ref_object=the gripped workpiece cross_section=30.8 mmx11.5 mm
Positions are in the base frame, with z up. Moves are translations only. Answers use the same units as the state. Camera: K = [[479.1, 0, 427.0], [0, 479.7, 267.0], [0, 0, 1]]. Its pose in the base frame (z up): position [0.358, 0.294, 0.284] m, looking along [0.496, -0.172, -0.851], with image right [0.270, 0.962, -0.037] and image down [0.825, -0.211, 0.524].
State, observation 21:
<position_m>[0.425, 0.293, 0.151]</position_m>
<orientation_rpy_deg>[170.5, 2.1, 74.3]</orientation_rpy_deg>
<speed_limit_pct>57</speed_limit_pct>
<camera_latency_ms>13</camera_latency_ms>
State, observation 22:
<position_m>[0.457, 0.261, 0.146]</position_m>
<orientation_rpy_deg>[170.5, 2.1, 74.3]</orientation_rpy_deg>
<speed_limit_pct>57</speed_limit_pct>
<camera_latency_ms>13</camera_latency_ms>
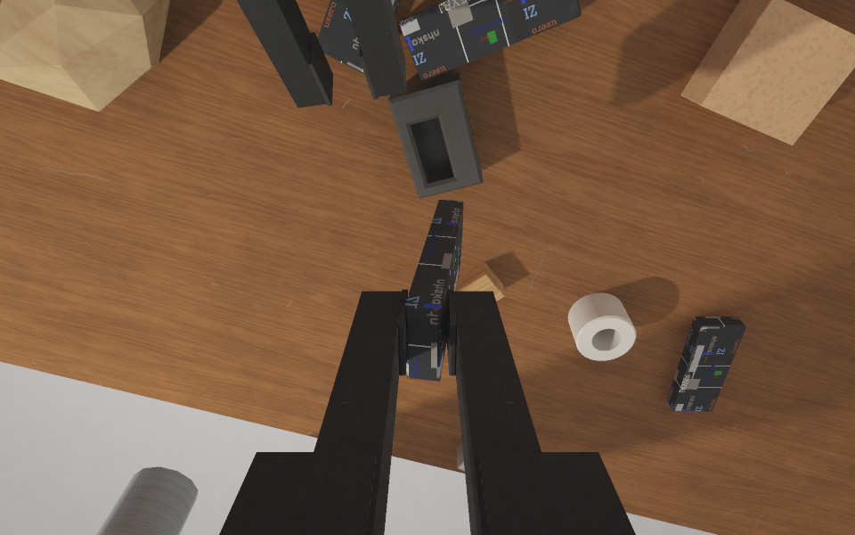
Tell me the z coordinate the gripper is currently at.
0.146 m
